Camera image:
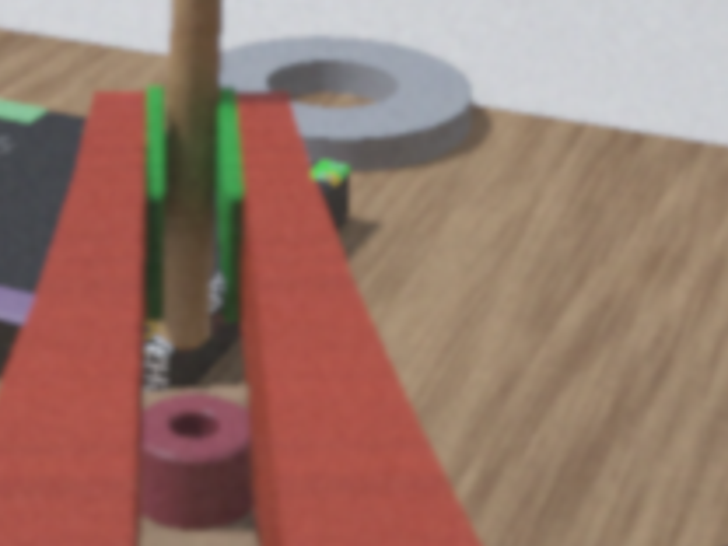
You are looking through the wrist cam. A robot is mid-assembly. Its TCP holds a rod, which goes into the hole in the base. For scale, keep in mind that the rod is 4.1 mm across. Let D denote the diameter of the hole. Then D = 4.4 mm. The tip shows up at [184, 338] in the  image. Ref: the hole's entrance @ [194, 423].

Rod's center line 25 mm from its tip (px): [195, 44]
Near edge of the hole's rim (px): [194, 437]
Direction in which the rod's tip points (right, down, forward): [-0.05, 0.91, 0.41]
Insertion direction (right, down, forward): [-0.02, 0.90, 0.43]
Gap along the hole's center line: 11 mm
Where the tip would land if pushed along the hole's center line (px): [183, 453]
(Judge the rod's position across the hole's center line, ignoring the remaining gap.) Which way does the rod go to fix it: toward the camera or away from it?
Away from the camera, 5 mm.
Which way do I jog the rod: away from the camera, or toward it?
away
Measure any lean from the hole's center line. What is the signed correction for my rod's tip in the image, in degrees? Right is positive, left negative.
2°
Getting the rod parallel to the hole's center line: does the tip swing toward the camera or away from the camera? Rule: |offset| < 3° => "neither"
neither
